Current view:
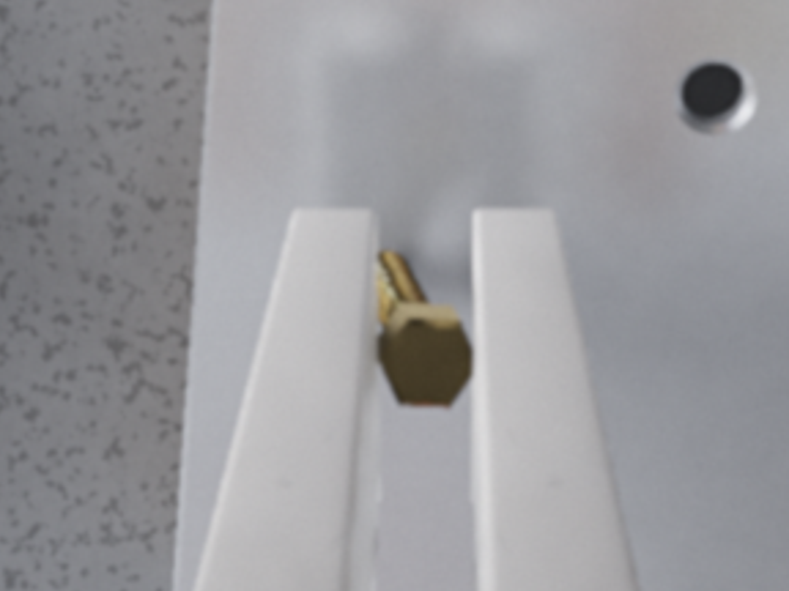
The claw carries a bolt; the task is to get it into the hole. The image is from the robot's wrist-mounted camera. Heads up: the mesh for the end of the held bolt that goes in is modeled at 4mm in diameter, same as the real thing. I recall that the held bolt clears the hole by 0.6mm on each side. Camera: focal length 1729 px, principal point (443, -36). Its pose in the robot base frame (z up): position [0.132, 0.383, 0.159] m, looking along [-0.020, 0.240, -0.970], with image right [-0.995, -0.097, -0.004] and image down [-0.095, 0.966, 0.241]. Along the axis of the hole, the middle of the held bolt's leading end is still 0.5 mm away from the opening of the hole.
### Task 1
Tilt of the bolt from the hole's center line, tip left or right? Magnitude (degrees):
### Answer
11.5° left
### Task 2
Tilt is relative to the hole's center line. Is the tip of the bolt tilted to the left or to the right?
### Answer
The tip is tilted to the left.
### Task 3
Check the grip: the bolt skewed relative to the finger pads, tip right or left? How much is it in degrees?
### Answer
10.4° left
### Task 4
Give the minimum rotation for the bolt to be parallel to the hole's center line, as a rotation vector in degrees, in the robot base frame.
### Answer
[-8, 10, 0]
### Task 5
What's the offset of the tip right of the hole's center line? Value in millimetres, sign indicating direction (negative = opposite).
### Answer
-27.6
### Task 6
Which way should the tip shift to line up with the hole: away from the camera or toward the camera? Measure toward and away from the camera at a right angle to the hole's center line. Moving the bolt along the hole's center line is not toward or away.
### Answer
Toward
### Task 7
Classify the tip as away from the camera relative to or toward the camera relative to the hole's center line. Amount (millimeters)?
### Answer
10.5 mm away
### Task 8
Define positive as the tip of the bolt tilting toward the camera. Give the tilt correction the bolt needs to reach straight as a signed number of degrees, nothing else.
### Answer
5.2
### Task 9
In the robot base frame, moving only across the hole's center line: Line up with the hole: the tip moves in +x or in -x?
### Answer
-x
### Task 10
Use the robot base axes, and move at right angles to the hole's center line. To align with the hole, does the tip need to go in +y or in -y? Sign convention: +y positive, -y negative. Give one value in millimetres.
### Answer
-17.0
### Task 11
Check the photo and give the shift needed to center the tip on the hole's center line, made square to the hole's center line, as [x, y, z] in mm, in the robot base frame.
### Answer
[-24.1, -17.0, 0.0]
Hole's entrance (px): (714, 96)
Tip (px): (384, 273)
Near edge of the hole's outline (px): (711, 64)
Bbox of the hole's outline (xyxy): [681, 64, 748, 127]
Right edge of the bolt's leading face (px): (409, 268)
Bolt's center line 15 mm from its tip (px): (415, 335)
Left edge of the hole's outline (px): (682, 101)
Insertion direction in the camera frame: [0.00, -0.24, 0.97]
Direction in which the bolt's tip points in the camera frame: [-0.18, -0.12, 0.98]
